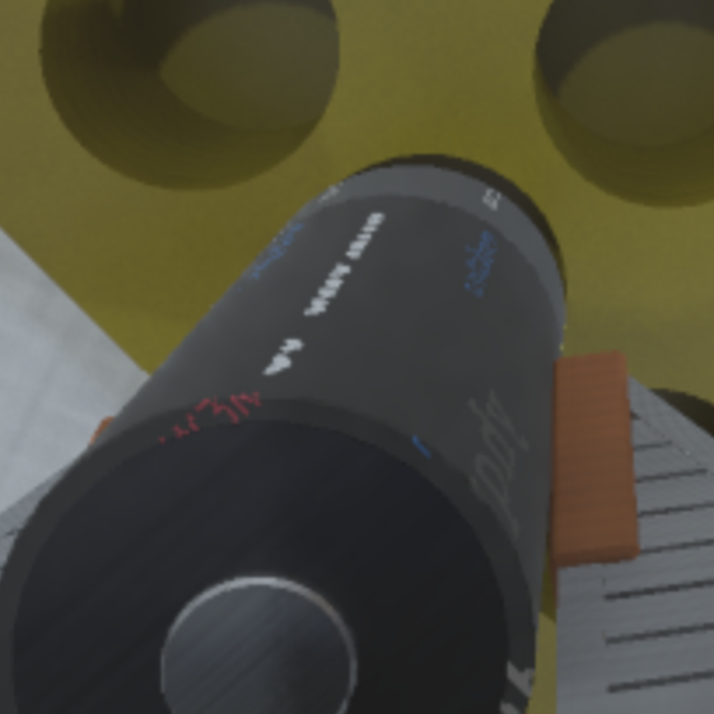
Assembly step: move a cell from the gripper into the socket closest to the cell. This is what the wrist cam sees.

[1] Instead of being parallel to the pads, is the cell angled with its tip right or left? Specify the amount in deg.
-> 0 degrees

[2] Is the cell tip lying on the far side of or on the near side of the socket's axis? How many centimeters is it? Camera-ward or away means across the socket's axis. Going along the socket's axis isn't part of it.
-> 0.52 cm to the near side

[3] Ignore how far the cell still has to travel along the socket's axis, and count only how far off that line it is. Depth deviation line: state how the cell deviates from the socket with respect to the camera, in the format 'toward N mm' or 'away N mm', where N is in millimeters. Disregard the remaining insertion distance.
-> toward 5.2 mm

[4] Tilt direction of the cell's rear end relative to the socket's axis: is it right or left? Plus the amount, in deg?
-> 2 degrees left

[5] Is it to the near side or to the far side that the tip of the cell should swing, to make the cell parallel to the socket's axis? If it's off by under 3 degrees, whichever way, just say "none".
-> none

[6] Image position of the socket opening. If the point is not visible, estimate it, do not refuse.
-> [425, 292]

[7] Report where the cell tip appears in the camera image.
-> [411, 315]

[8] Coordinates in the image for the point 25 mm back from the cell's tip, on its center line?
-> [369, 412]

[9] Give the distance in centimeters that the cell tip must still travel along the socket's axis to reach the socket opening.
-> 2.40 cm

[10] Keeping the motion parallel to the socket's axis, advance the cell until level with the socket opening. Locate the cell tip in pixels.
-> [431, 251]
